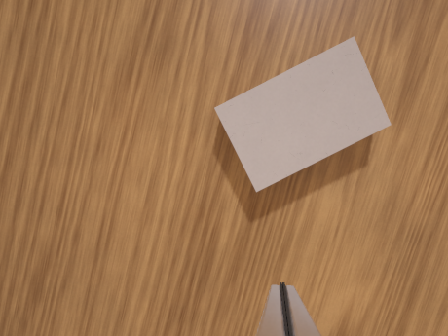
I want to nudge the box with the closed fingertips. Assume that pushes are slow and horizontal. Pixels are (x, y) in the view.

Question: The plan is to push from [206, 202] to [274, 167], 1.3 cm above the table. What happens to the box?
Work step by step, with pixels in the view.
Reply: In the view, it goes mostly right.
The center of mass is at [300, 119].
The push's line passes below the center of mass.
Pushing right, below the center of mass, turns it counterclockwise.
Answer: It slides, and turns counterclockwise by about 10° (seen from above).
